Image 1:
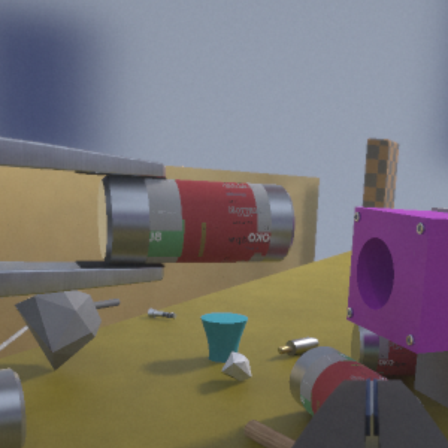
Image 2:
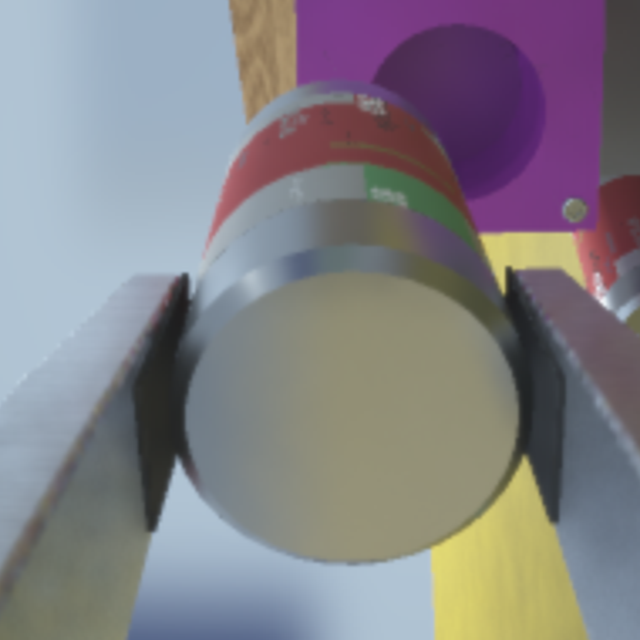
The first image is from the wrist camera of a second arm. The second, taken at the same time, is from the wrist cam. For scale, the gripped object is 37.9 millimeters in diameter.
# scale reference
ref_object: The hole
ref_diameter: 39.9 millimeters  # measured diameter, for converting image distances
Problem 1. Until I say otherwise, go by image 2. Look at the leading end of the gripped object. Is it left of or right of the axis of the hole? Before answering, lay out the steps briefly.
Leading end at (338, 186), hole at (456, 114)
Gap along the axis ≈ 56.0 mm
Pushed straight in, it lands at (339, 117)
Its miss has a component of 117.2 px left
Scale that way ≈ 4.58 px/mm
Offset = 117.2 / 4.58 = 25.6 mm
Final answer: left

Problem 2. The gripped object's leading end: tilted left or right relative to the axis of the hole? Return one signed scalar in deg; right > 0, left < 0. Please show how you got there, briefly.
Leading end at (338, 186)
50 mm back along its center line: (345, 301)
If it were straight, that would be at (338, 291)
The difference has a component of 6.5 px right
At about 7.84 px/mm, that's 6.5 / 7.84 = 0.8 mm
Its rear end leans asin(0.8 / 50) = 1° that way, so its leading end points left
Final answer: -1

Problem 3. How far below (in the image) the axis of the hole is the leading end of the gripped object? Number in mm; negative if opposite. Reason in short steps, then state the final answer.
Leading end at (338, 186), hole at (456, 114)
Gap along the axis ≈ 56.0 mm
Pushed straight in, it lands at (339, 117)
Its miss has a component of 2.1 px down in the image
Scale that way ≈ 4.48 px/mm
Offset = 2.1 / 4.48 = 0.5 mm
Final answer: 0.5

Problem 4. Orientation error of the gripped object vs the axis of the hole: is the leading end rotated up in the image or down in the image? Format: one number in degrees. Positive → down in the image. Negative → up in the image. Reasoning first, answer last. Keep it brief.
Leading end at (338, 186)
50 mm back along its center line: (345, 301)
If it were straight, that would be at (338, 291)
The difference has a component of 10.1 px down in the image
At about 7.3 px/mm, that's 10.1 / 7.3 = 1.4 mm
Its rear end leans asin(1.4 / 50) = 2° that way, so its leading end points up in the image
Final answer: -2
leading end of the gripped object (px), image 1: (281, 223)
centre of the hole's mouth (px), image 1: (374, 273)
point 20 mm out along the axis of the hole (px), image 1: (342, 274)
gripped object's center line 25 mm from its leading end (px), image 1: (232, 222)
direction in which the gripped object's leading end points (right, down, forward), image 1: [0.87, -0.04, 0.49]
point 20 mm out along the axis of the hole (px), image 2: (466, 134)
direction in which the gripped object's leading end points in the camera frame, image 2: [-0.07, -0.28, 0.96]
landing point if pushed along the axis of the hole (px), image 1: (377, 227)

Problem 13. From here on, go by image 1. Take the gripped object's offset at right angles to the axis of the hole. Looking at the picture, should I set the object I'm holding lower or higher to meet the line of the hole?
lower

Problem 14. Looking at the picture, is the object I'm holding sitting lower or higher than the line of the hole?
higher
